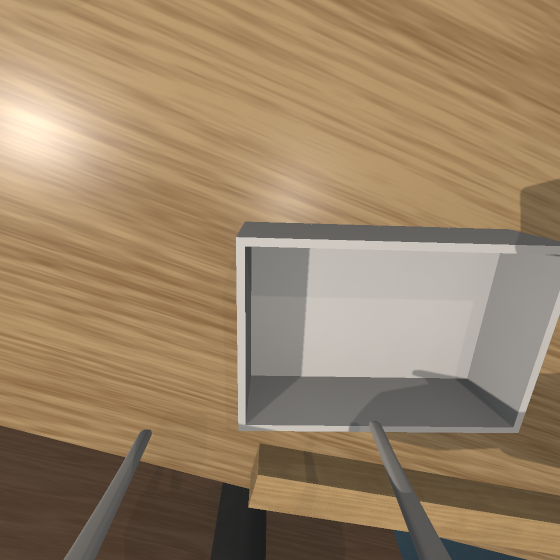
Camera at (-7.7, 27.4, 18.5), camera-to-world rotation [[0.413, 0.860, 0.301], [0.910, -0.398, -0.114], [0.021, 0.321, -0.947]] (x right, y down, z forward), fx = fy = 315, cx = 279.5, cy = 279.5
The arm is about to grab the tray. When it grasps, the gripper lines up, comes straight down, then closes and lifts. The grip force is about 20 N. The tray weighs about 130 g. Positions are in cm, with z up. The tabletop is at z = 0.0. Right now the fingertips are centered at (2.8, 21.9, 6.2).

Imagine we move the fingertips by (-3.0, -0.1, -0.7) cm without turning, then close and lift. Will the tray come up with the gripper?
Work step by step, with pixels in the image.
Open fingertips: (120, 377) and (341, 369)
Their height above the table: 5.5 cm
Way in: clear.
Between the pads: nothing. They close 0.7 cm short of it.
Answer: No
